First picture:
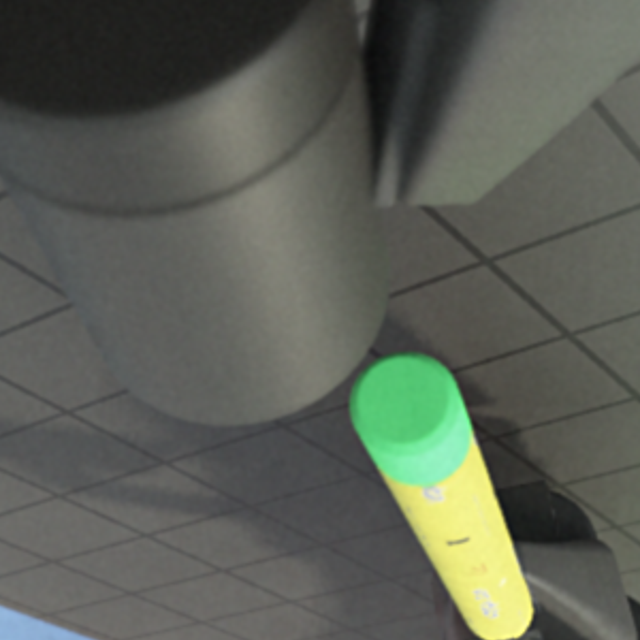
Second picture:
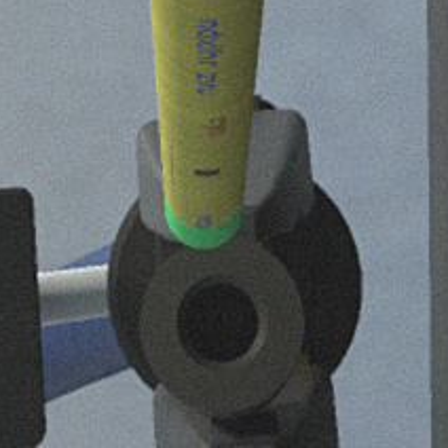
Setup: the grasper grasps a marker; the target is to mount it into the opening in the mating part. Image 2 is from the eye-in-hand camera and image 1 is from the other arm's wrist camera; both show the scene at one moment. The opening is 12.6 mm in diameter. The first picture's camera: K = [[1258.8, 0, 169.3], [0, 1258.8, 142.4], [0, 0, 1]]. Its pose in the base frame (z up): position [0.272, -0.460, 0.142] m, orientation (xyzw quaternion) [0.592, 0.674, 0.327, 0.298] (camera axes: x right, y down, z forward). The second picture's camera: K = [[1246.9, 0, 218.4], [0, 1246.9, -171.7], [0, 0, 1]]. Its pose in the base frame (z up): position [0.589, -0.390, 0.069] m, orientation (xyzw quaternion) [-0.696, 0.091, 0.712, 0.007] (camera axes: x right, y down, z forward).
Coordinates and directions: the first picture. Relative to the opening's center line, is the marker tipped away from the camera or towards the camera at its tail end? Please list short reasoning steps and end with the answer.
Leading end at (402, 399)
50 mm back along its center line: (459, 524)
If it were straight, that would be at (422, 545)
The difference has a component of 12.2 px away from the camera
At about 7.32 px/mm, that's 12.2 / 7.32 = 1.7 mm
Its tail end leans asin(1.7 / 50) = 2° that way, so its leading end points towards the camera
Answer: away
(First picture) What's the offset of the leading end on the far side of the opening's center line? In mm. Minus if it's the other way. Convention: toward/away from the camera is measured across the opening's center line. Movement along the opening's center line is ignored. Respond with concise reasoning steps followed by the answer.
Leading end at (402, 399), opening at (235, 281)
Gap along the axis ≈ 27.7 mm
Pushed straight in, it lands at (385, 274)
Its miss has a component of 26.7 px towards the camera
Scale that way ≈ 9.76 px/mm
Offset = 26.7 / 9.76 = 2.7 mm
Answer: -2.7
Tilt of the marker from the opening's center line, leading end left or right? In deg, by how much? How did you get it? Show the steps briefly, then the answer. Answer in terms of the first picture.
Leading end at (402, 399)
50 mm back along its center line: (459, 524)
If it were straight, that would be at (422, 545)
The difference has a component of 40.9 px right
At about 7.29 px/mm, that's 40.9 / 7.29 = 5.6 mm
Its tail end leans asin(5.6 / 50) = 6° that way, so its leading end points left
Answer: left, 6 degrees
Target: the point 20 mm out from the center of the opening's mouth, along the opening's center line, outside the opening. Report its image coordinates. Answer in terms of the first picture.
(266, 373)
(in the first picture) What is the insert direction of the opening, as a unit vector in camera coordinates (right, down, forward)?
[-0.20, -0.57, -0.80]
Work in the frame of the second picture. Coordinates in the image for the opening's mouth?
(221, 321)
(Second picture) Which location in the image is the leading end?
(204, 211)
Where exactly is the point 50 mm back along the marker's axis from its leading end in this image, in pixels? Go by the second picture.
(205, 90)
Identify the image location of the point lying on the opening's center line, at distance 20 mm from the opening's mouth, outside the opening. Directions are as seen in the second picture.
(218, 308)
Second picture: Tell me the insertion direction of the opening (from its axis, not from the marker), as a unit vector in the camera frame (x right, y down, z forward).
[0.02, 0.45, 0.89]
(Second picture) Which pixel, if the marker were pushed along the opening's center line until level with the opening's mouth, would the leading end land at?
(209, 239)
